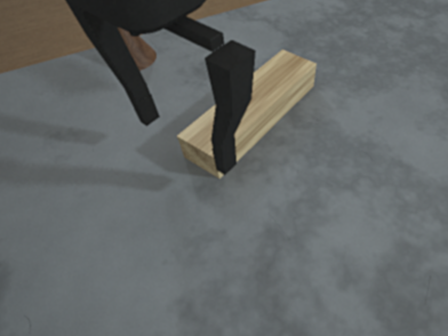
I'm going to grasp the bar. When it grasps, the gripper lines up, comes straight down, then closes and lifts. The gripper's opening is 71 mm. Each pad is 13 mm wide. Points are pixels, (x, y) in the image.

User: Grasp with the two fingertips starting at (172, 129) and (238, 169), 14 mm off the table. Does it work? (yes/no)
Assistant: yes
